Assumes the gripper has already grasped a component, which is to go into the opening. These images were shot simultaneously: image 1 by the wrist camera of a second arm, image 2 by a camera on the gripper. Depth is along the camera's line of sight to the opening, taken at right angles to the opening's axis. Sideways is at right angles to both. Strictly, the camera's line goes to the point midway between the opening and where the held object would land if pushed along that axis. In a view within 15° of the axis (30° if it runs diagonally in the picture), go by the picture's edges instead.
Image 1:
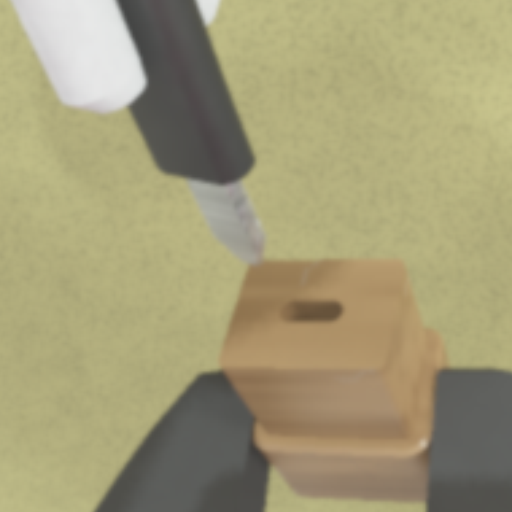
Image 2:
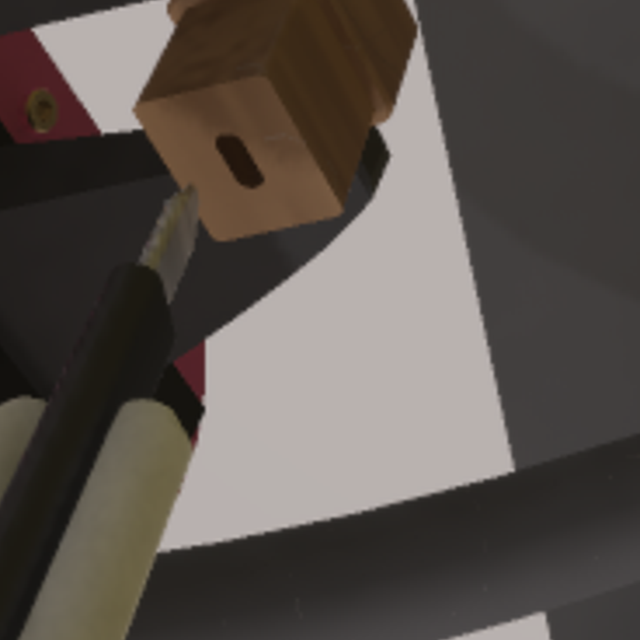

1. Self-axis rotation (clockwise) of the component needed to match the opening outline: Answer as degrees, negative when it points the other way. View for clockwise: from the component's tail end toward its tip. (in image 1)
-17

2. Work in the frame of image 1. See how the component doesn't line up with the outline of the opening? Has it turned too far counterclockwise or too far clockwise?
clockwise

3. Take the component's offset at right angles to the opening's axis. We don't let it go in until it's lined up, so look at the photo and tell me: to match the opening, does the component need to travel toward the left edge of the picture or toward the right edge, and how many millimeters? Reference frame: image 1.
Toward the right edge, 2.7 mm
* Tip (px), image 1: (251, 260)
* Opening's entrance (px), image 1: (311, 311)
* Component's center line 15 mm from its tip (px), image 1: (186, 121)
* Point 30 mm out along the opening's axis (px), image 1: (191, 20)
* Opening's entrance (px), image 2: (239, 161)
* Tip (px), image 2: (193, 193)
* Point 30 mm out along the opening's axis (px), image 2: (101, 488)
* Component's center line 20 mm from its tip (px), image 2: (95, 414)
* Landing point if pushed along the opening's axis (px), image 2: (221, 131)
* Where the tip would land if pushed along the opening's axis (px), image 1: (277, 311)

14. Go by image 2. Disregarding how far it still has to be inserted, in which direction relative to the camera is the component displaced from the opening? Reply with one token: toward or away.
toward

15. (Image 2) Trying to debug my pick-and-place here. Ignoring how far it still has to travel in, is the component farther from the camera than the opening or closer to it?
Closer
